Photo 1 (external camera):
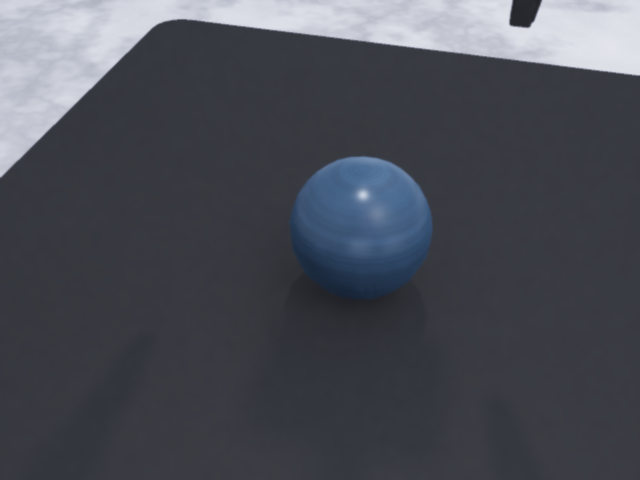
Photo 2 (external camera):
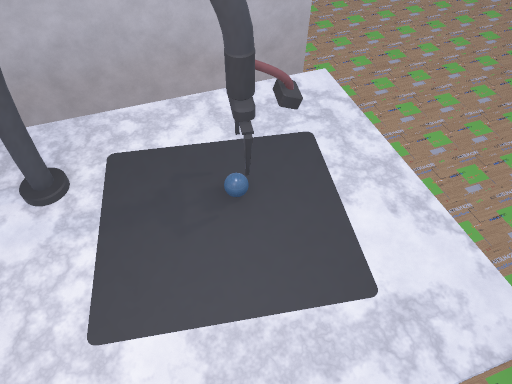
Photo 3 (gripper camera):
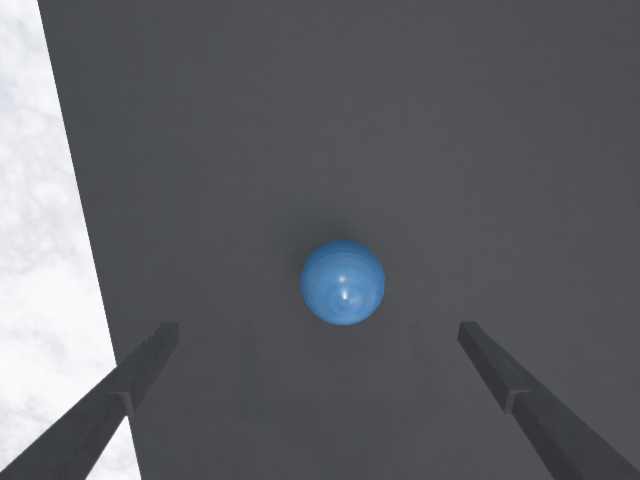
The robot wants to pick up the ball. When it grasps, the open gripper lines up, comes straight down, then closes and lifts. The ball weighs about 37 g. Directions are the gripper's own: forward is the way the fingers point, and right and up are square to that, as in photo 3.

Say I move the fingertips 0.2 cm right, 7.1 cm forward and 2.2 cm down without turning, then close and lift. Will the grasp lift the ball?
Yes

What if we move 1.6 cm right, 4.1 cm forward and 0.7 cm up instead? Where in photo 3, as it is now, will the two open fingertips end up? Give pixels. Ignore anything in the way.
(244, 268) and (460, 267)

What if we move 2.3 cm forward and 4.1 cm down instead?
(210, 378) and (428, 377)

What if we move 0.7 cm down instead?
(182, 347) and (455, 346)

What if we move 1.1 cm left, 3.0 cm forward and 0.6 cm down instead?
(182, 304) and (406, 304)

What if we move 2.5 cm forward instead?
(201, 298) and (436, 298)

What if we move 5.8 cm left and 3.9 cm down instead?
(50, 415) and (304, 414)

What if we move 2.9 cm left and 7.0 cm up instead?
(53, 133) and (393, 132)

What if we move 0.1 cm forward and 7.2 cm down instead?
(202, 470) and (435, 469)
